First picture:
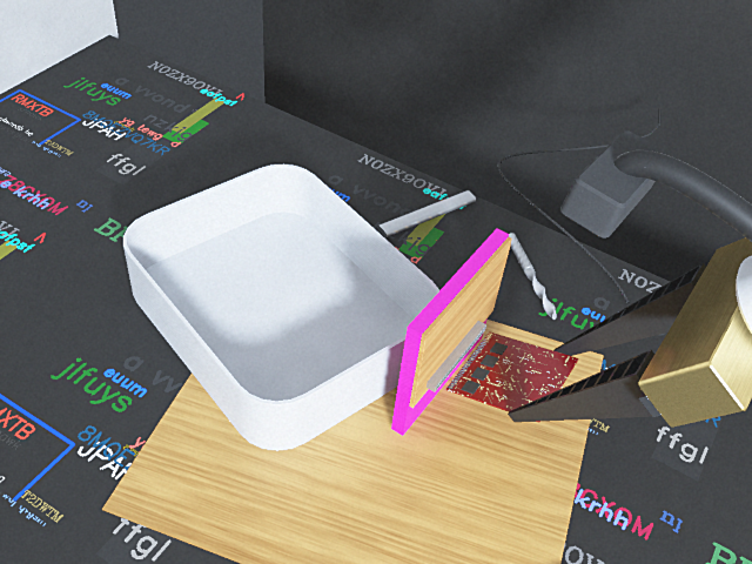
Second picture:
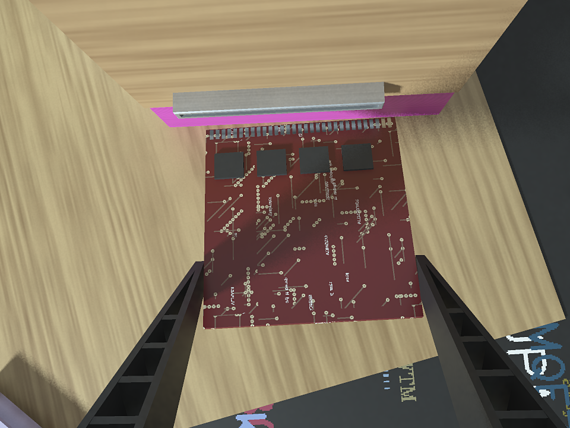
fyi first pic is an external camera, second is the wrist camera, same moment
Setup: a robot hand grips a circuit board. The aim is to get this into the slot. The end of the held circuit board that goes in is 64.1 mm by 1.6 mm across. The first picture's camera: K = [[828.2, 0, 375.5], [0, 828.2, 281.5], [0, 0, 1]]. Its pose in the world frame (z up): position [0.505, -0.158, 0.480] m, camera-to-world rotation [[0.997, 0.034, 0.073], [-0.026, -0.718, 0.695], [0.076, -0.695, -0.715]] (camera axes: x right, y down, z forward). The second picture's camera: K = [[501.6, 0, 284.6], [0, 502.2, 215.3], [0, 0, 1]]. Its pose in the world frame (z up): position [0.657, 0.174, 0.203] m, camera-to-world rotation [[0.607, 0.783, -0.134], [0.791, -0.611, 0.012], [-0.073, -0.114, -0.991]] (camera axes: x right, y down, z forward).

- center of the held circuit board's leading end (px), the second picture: x=299, y=124
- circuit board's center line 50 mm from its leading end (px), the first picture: x=535, y=381
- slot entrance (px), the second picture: x=278, y=111
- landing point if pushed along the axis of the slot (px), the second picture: x=299, y=117
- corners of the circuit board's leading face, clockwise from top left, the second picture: x=209, y=129, x=391, y=116, x=390, y=119, x=210, y=131
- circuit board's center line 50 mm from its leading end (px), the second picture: x=308, y=266
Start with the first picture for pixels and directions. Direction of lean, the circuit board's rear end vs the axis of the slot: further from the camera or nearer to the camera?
nearer
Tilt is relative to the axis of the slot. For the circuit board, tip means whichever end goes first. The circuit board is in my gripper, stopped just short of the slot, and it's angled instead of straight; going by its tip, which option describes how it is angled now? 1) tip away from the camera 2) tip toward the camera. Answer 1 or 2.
1
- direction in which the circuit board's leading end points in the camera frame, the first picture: [-0.83, -0.24, 0.49]
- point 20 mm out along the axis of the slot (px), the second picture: x=279, y=171
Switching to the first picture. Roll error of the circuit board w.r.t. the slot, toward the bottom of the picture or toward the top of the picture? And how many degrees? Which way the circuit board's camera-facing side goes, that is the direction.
up, 1°
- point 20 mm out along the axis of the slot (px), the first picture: x=487, y=371
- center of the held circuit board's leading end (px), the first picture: x=468, y=359
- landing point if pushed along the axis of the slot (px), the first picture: x=465, y=358
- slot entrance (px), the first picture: x=461, y=357
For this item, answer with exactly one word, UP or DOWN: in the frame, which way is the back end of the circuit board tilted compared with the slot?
UP
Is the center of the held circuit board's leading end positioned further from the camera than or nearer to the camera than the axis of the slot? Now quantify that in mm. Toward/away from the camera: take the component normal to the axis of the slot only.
further, 10 mm
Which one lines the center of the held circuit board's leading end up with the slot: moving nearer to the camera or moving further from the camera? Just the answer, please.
nearer
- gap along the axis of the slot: 3 mm
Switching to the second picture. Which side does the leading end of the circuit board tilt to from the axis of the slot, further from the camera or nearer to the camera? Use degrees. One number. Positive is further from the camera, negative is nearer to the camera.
15
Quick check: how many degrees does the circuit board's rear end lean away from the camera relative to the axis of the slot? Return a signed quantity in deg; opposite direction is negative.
-15
